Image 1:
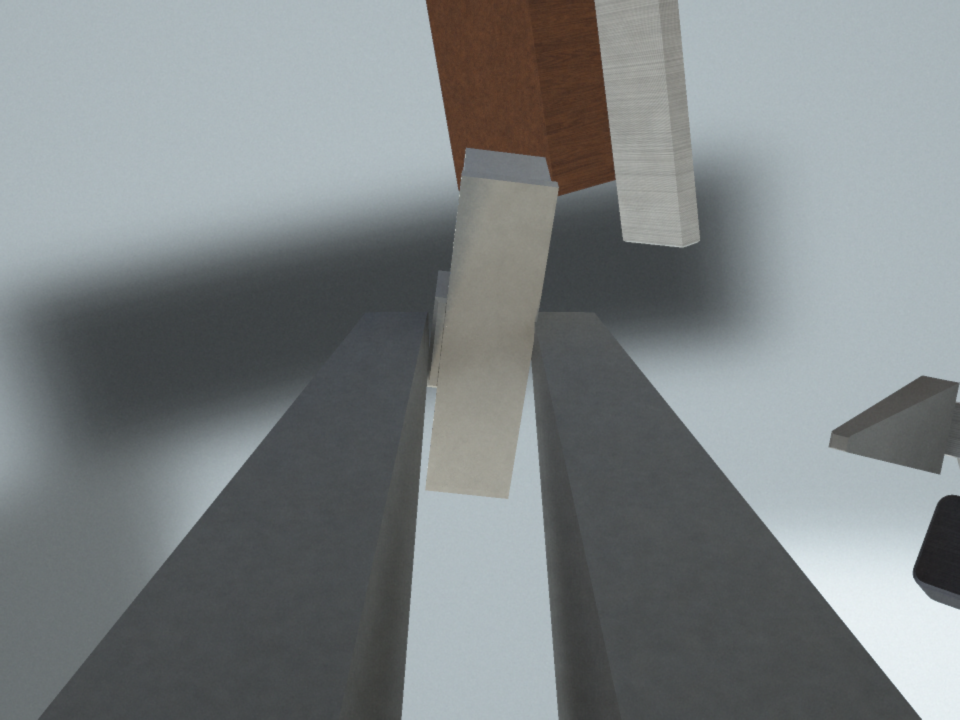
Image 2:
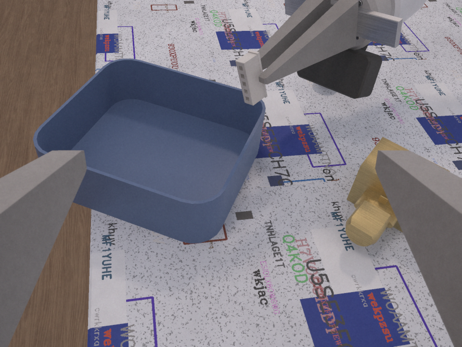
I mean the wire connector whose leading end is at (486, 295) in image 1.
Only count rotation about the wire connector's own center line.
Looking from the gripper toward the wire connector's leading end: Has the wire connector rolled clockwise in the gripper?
yes
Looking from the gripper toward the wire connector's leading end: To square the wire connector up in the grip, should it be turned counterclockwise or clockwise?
counterclockwise
